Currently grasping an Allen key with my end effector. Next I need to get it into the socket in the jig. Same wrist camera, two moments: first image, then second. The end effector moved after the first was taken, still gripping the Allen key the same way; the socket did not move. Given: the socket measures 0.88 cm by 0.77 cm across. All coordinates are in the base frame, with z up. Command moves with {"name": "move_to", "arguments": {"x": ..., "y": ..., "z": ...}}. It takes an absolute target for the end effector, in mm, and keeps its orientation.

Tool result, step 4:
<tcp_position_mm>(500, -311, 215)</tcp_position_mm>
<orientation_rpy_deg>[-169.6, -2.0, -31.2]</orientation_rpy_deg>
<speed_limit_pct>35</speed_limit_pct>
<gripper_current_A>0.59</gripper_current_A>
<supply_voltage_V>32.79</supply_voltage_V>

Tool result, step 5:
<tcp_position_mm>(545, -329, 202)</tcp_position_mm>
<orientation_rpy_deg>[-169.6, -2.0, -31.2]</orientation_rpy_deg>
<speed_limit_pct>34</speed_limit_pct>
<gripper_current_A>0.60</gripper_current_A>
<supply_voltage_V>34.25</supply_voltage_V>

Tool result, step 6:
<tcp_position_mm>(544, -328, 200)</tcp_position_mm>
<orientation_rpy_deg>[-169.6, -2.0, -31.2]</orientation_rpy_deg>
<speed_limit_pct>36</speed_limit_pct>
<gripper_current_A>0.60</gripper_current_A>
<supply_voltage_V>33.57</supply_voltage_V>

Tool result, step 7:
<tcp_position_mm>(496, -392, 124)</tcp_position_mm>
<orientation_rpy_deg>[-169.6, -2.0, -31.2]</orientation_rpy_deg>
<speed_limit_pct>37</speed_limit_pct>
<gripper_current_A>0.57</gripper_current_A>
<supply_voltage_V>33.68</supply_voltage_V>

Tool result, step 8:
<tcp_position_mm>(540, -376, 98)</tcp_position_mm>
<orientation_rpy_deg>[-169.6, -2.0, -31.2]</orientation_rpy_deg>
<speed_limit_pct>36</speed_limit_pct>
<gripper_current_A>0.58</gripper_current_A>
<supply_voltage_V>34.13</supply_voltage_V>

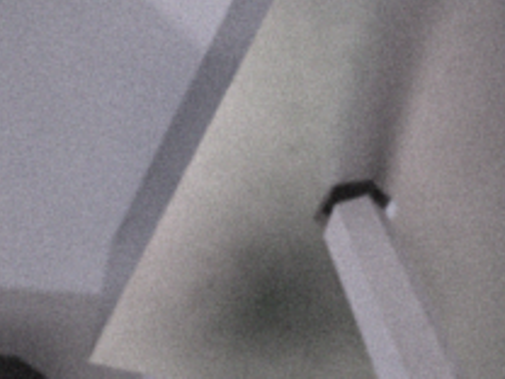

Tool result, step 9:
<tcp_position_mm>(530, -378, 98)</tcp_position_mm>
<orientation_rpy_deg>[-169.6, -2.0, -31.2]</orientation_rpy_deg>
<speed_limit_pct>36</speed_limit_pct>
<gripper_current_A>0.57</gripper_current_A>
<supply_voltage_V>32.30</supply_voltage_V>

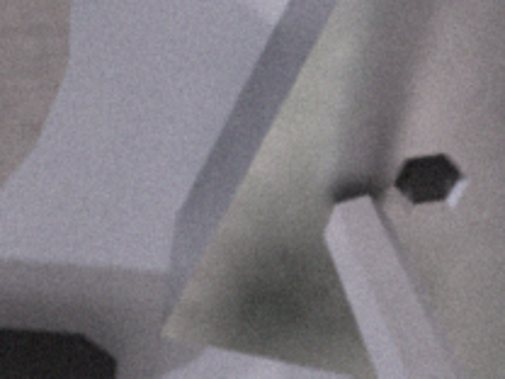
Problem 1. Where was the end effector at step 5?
(545, -329, 202)
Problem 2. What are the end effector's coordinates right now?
(530, -378, 98)
